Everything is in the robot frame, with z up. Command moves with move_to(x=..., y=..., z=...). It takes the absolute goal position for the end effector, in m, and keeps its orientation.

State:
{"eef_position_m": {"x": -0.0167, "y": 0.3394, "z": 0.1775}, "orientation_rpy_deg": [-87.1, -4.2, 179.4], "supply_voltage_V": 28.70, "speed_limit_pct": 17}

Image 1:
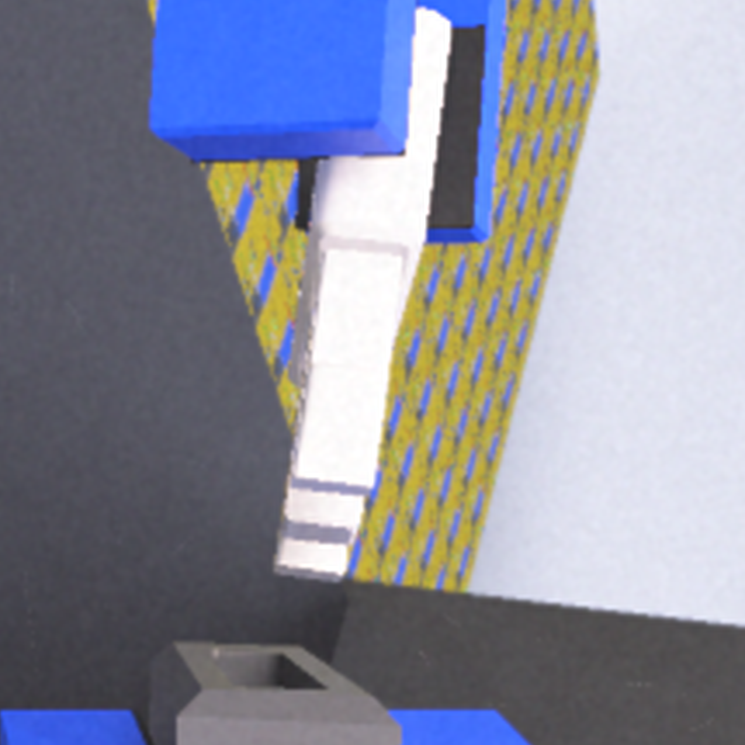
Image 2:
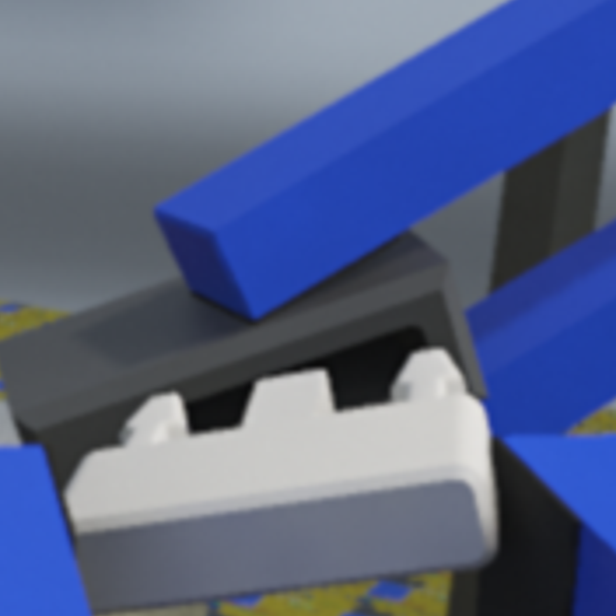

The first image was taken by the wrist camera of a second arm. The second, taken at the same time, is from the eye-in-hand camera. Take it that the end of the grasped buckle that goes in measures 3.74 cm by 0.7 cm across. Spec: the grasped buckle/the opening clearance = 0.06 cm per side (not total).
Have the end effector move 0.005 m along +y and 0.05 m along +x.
move_to(x=0.0333, y=0.3444, z=0.1775)
